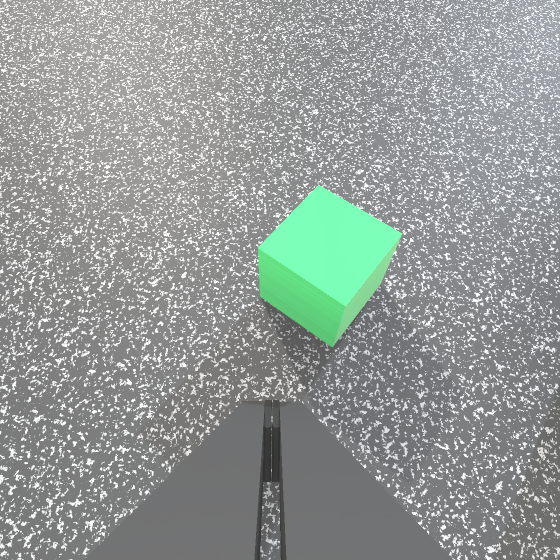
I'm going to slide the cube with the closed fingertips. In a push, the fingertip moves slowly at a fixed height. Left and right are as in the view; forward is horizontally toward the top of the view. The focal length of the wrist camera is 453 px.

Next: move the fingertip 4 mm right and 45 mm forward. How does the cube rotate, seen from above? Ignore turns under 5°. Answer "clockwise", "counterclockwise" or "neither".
clockwise
